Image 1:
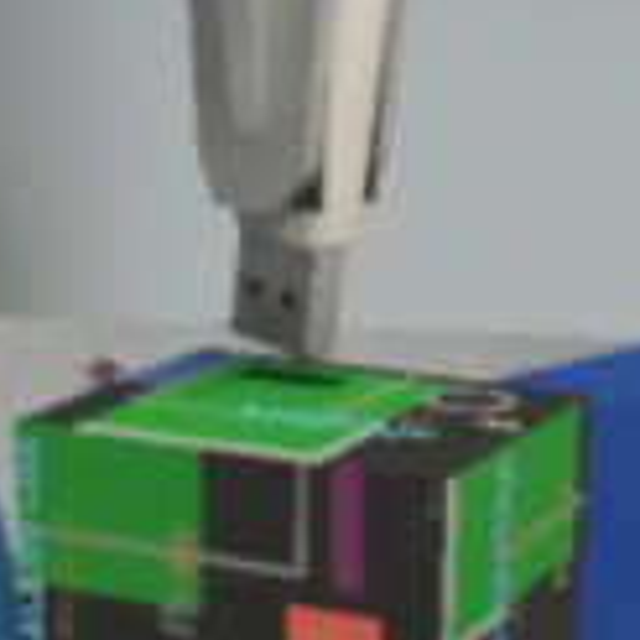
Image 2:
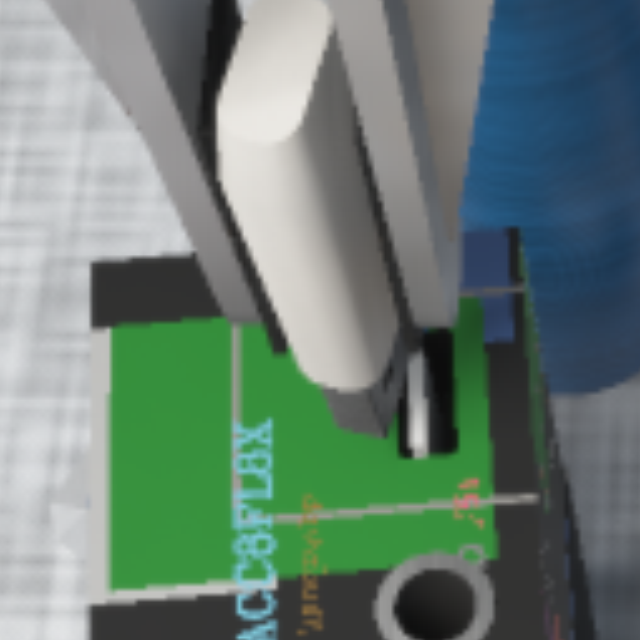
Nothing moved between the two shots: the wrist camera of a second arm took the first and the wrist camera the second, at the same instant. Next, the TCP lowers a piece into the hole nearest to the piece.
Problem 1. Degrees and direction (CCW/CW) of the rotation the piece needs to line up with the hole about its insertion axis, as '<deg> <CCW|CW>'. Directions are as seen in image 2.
19 CCW
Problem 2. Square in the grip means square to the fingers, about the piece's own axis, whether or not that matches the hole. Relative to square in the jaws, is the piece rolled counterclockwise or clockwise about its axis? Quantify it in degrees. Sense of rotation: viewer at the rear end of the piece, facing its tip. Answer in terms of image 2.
Clockwise, 14°
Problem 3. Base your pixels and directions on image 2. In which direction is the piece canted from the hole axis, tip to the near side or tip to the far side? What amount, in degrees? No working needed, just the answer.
Far side, 7°
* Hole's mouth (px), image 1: (292, 377)
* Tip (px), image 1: (280, 343)
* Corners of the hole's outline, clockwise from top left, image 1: (229, 376), (252, 366), (355, 379), (333, 389)
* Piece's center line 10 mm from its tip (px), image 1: (291, 252)
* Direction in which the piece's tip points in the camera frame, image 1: [-0.14, 0.91, 0.39]
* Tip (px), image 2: (380, 371)
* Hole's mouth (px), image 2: (425, 392)
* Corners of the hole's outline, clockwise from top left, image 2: (393, 332), (452, 327), (458, 454), (398, 459)
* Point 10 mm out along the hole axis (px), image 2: (408, 330)
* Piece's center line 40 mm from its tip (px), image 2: (294, 123)
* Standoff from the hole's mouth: 4.4 mm
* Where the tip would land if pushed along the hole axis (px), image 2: (388, 397)
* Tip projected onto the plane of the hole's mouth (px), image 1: (279, 384)
